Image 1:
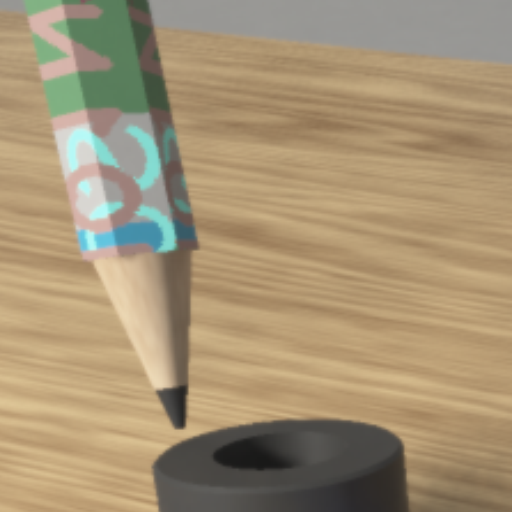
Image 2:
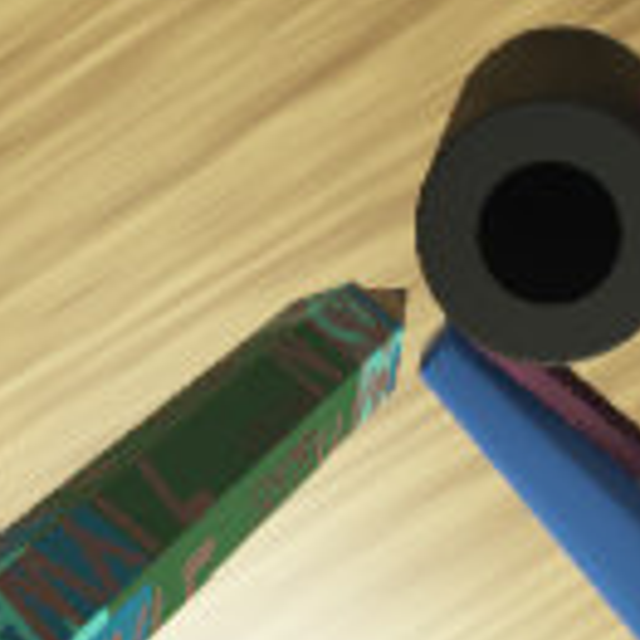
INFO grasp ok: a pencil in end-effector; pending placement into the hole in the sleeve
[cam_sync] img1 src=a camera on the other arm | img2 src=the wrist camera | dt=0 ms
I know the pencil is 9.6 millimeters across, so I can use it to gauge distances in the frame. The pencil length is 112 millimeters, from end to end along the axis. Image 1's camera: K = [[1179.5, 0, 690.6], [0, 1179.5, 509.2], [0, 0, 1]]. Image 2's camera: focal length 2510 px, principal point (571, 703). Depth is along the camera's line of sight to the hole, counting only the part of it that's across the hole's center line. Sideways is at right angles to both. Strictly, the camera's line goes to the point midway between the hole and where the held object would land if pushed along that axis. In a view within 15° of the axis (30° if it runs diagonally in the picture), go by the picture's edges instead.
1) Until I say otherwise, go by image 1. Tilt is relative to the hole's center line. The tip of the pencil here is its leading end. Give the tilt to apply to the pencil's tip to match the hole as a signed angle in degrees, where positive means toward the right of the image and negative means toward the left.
-4°
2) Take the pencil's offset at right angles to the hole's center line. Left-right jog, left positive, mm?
-8.1 mm
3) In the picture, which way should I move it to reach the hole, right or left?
right
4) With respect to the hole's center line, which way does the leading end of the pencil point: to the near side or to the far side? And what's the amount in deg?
9° to the near side
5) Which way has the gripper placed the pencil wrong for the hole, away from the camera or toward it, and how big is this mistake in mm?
Away from the camera, 9.4 mm.
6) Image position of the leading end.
(180, 428)
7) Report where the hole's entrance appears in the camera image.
(281, 449)
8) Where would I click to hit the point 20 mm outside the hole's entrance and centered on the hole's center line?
(252, 216)
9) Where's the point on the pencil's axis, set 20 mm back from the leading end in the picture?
(132, 206)
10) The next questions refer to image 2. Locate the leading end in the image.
(401, 294)
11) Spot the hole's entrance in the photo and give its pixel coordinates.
(549, 234)
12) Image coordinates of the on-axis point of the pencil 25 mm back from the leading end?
(307, 378)
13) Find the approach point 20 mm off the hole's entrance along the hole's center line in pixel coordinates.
(541, 293)
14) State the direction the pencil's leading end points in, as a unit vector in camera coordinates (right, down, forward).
[0.20, -0.38, 0.90]
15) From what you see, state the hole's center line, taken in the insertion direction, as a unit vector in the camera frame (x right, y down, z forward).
[0.02, -0.38, 0.92]
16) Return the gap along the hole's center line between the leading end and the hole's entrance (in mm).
0.2
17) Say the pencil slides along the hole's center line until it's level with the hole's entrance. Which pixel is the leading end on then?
(401, 293)
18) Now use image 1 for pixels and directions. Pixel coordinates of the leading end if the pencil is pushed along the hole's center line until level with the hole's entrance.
(180, 431)
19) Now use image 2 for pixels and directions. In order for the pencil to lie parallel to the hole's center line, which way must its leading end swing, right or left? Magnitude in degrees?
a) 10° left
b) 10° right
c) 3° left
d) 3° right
a
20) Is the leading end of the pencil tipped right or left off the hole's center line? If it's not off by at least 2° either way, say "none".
Right
